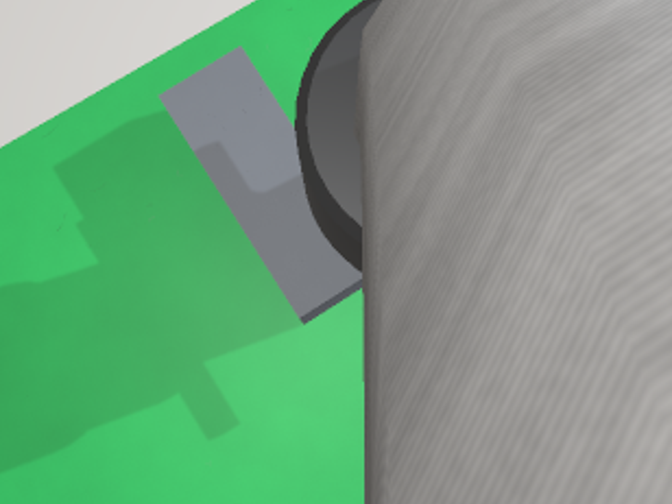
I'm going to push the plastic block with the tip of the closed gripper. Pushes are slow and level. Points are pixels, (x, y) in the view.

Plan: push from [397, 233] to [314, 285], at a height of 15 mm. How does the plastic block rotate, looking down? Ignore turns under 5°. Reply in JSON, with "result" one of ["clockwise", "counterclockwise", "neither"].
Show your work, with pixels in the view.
In the view, it goes mostly left.
The center of mass is at [273, 191]. Projected to the push's height, it's at [275, 195].
The push's line passes below the center of mass.
Pushing left, below the center of mass, turns it clockwise.
Answer: {"result": "clockwise"}
